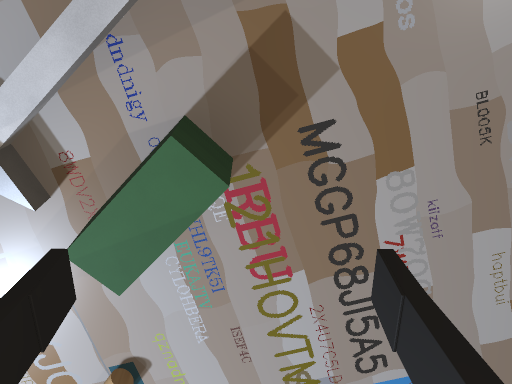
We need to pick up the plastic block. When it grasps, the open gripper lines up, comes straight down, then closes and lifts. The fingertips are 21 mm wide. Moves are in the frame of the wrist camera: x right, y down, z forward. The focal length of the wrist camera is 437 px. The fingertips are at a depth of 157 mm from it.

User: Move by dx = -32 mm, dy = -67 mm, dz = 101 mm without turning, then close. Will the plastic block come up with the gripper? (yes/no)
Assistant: no
